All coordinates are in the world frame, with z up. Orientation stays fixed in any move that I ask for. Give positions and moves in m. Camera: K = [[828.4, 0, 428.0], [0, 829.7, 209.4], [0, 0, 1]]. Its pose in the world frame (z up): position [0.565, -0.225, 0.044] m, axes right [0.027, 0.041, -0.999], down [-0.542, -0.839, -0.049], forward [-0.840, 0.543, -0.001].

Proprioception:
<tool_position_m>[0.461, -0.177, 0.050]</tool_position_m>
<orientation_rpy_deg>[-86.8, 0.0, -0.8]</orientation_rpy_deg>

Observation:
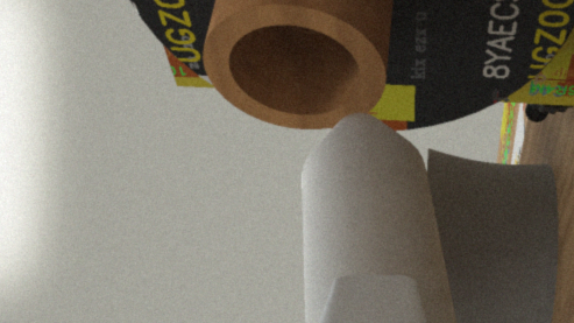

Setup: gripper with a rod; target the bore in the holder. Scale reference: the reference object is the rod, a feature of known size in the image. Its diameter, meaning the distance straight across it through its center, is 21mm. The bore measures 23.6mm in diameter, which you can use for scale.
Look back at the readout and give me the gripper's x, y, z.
[0.461, -0.177, 0.050]
